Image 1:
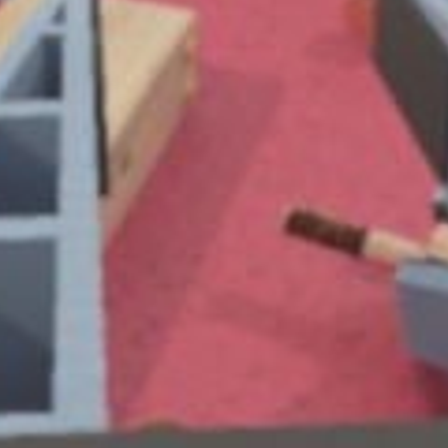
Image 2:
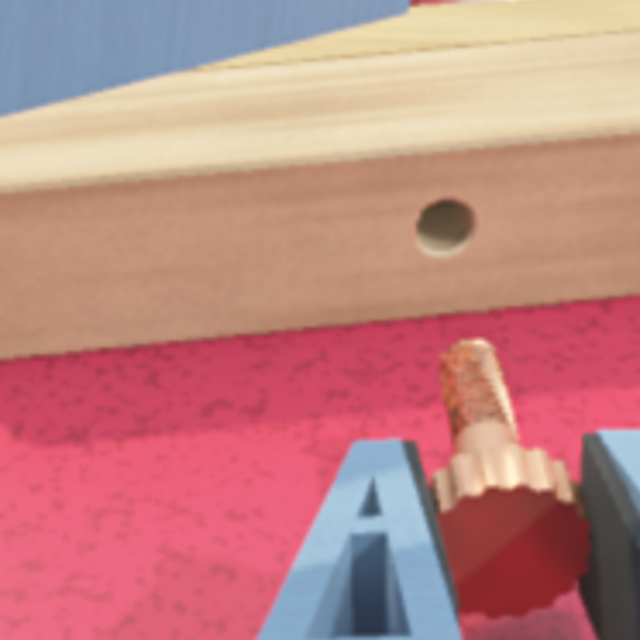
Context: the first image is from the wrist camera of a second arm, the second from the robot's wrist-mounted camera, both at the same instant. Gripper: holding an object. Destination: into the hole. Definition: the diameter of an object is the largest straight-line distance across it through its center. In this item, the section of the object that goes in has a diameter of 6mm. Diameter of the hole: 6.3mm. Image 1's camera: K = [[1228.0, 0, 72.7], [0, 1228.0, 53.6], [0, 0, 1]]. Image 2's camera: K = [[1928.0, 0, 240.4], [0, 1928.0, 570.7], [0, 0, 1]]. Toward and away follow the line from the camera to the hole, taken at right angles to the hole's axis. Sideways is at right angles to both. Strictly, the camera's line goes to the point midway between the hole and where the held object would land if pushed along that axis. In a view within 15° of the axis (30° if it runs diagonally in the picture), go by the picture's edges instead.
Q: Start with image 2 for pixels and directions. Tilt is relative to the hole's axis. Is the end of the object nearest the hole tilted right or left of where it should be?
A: right
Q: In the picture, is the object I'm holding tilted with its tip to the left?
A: No
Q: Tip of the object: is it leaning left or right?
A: Right.
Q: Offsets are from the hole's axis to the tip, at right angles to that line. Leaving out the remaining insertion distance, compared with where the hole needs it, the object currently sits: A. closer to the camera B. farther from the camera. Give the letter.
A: A
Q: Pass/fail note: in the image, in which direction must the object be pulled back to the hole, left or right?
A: Right
